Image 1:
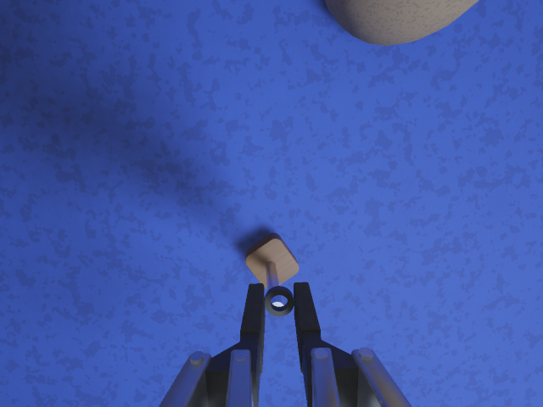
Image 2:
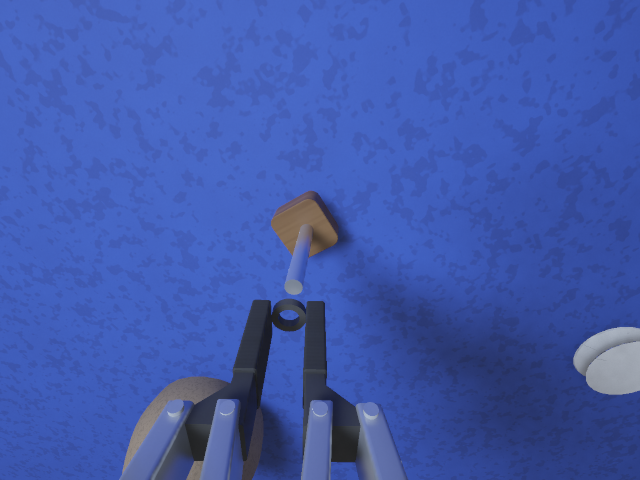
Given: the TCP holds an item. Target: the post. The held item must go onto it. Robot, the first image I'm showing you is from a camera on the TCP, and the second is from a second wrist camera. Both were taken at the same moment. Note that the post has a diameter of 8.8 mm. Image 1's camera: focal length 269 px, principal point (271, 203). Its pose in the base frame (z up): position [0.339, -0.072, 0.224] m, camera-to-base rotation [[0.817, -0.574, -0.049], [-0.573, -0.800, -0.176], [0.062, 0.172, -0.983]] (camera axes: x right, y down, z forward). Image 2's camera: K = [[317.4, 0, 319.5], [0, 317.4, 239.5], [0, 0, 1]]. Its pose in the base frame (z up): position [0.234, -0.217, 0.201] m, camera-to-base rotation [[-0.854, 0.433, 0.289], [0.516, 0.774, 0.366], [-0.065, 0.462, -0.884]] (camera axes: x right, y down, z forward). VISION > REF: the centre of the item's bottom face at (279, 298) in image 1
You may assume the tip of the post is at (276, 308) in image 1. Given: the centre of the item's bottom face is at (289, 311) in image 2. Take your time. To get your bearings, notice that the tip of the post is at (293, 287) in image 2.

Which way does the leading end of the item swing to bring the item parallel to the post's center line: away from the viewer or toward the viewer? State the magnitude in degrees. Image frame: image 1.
Away, 0.7°
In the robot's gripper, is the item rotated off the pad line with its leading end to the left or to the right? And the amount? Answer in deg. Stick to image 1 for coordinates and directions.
Unclear from this view: somewhere between 17.0° left and 11.0° right. A closer look or another angle would help.
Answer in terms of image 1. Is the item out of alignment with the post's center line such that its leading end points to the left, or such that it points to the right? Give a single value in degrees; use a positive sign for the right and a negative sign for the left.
+4.3
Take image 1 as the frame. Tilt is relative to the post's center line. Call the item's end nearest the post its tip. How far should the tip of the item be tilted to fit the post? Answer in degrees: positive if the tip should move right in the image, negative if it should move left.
-4.3°
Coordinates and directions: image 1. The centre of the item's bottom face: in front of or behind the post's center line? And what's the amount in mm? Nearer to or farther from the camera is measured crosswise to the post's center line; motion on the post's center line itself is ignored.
In front, 10 mm
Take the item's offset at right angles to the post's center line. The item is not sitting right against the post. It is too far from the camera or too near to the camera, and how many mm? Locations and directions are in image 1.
Too near to the camera, by 10 mm.
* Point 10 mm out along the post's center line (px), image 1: (278, 318)
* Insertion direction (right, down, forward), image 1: [-0.06, -0.17, 0.98]
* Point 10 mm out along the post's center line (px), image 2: (290, 300)
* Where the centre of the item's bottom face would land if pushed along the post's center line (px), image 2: (291, 303)
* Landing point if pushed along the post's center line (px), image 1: (278, 293)
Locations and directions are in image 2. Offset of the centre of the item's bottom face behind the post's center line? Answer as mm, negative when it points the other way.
+10
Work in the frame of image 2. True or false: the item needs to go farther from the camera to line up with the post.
False
